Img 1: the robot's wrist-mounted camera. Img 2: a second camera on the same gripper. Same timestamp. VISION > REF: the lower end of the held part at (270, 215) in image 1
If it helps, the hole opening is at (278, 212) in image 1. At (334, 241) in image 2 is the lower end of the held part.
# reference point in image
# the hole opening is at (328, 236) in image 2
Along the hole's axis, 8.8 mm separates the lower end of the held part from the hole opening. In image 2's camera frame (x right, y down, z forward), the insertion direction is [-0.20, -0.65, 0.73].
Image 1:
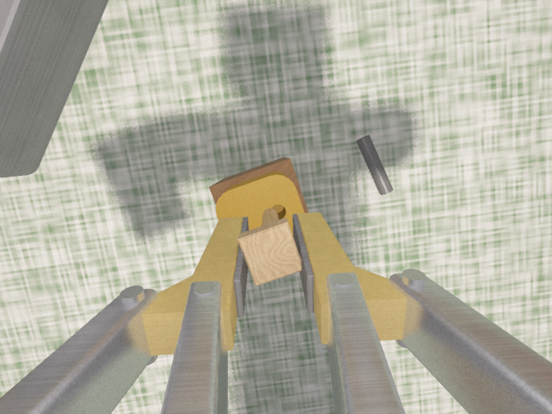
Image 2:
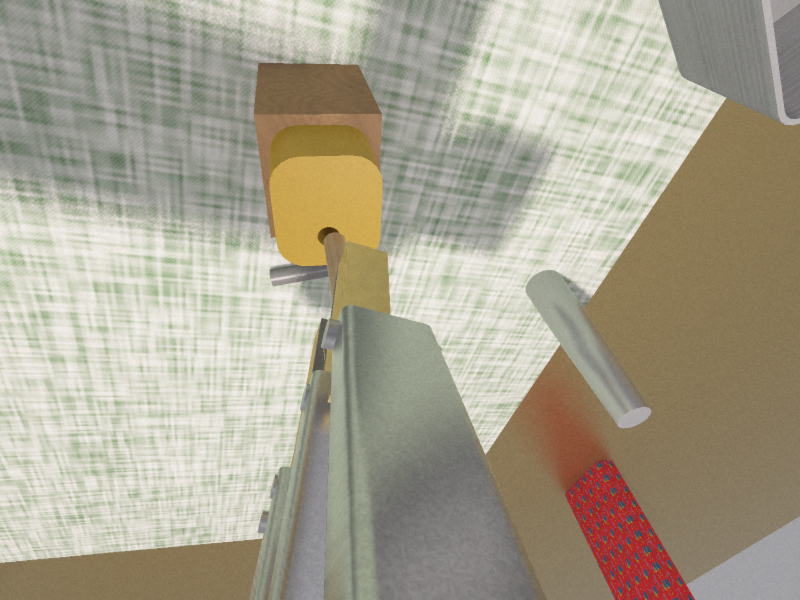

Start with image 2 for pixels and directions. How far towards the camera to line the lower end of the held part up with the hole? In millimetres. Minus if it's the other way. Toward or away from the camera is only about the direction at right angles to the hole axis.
-3
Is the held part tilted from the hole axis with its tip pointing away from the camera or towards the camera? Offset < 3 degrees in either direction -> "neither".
neither
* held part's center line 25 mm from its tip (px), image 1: (270, 229)
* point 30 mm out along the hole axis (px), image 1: (281, 226)
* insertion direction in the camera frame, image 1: [-0.03, -0.17, 0.99]
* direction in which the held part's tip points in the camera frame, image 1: [-0.02, -0.17, 0.99]
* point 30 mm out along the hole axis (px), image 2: (337, 294)
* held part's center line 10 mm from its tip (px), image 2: (338, 260)
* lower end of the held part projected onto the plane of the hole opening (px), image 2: (332, 226)
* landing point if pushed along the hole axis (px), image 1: (270, 212)
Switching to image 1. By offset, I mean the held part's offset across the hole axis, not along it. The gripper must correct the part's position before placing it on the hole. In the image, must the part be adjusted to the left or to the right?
To the right
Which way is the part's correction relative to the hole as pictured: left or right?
Right
